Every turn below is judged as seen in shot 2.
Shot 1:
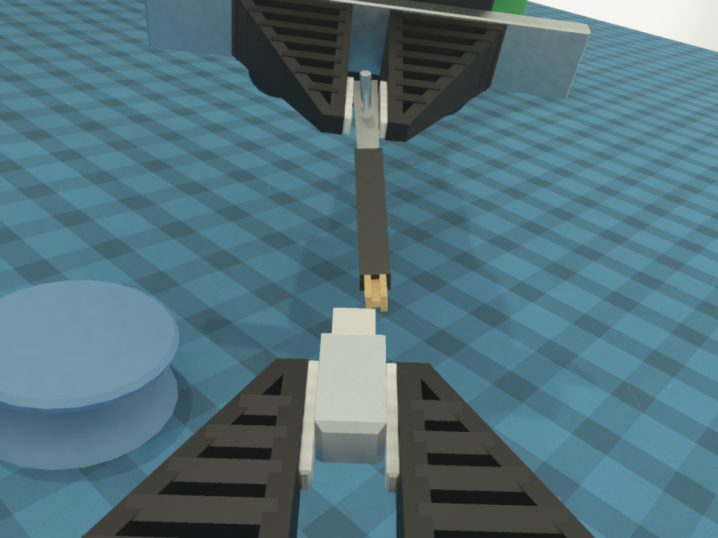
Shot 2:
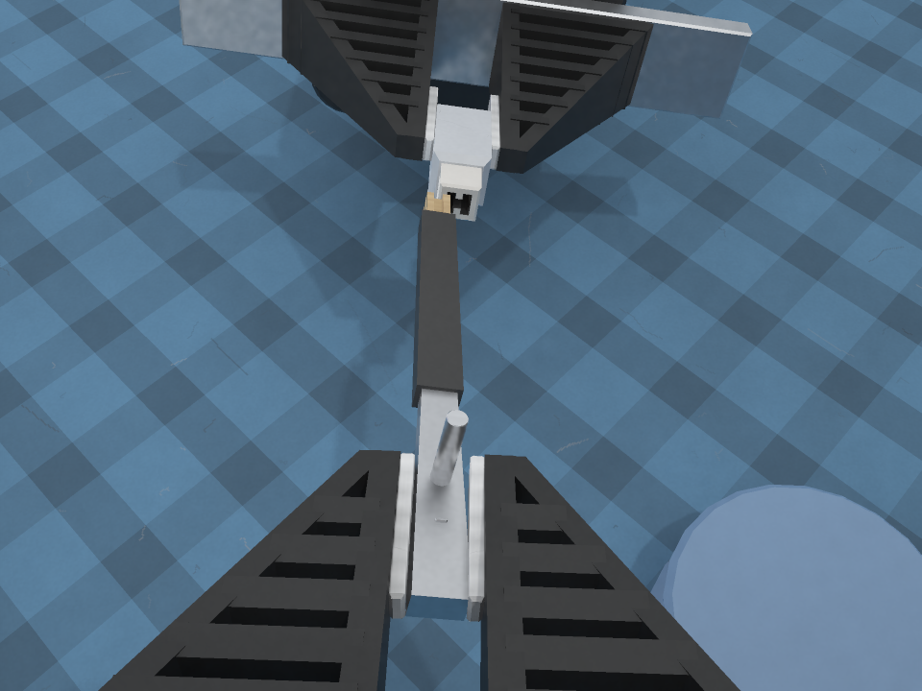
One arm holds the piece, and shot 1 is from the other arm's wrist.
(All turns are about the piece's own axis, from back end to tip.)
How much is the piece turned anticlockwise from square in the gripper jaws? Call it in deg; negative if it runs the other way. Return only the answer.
-8.8
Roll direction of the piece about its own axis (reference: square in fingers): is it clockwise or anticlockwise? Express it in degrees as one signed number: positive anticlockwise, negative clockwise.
-8.8
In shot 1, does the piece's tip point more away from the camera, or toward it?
toward
